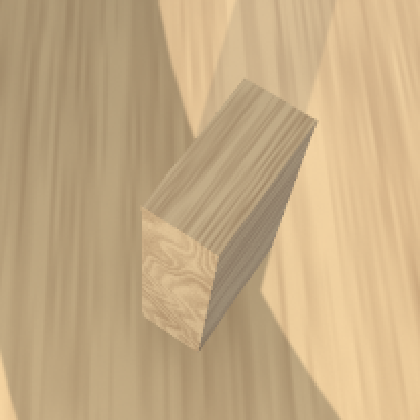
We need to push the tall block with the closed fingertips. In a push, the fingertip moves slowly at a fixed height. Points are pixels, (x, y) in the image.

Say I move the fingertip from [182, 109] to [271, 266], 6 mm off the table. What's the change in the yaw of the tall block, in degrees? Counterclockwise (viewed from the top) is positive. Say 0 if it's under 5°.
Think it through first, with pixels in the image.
In the image, it goes mostly down.
The center of mass is at [218, 230]. Projected to the push's height, it's at [210, 273].
The push's line passes right of the center of mass.
Pushing down, right of the center of mass, turns it clockwise.
Answer: -39
